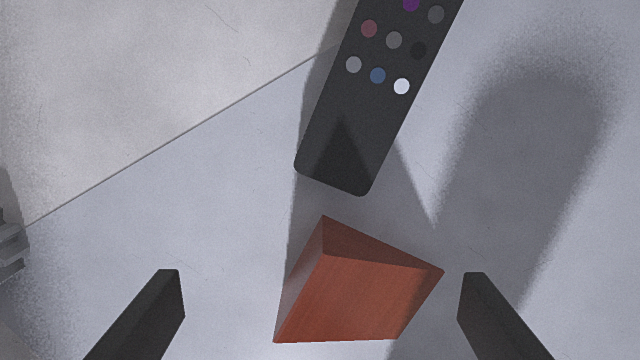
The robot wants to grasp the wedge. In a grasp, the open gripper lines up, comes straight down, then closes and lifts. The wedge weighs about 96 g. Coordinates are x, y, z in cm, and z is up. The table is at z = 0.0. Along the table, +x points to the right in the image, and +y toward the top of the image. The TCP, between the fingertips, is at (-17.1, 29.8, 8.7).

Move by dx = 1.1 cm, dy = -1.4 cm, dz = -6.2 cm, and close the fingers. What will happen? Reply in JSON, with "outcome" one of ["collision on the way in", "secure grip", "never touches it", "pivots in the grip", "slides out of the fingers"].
{"outcome": "slides out of the fingers"}

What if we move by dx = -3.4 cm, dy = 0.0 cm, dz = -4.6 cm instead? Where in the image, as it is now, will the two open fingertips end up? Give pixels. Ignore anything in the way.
(147, 227) and (339, 228)

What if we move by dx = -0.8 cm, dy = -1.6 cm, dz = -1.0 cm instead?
(177, 313) and (418, 316)
